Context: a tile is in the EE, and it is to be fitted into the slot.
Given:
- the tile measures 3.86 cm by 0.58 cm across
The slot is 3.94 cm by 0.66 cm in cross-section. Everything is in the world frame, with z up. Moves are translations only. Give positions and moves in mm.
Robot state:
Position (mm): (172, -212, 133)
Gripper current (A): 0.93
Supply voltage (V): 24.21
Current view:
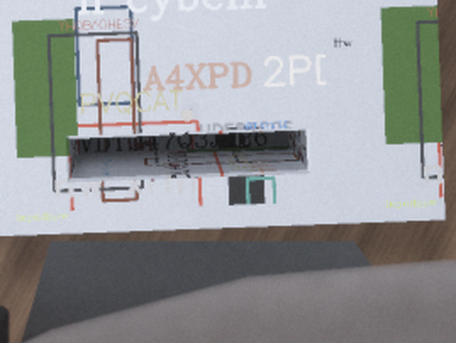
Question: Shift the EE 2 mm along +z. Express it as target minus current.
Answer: (0, 0, 2)
